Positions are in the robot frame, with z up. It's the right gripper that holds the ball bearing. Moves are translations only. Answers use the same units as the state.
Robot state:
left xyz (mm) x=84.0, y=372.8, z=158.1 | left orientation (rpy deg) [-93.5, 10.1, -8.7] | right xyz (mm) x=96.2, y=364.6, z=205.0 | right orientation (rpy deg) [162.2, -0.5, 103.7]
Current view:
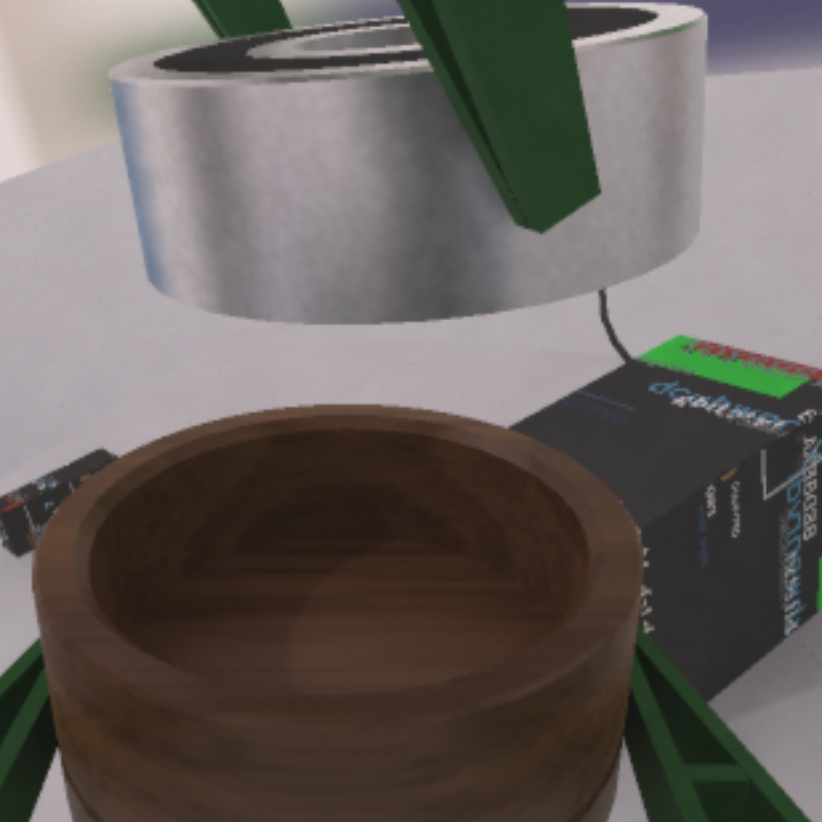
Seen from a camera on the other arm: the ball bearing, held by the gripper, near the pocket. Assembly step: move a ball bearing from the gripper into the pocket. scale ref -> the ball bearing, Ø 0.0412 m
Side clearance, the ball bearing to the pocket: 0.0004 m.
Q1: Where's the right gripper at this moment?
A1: x=96.2, y=364.6, z=205.0
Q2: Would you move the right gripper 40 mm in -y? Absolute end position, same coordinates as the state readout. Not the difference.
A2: x=96.2, y=324.6, z=205.0
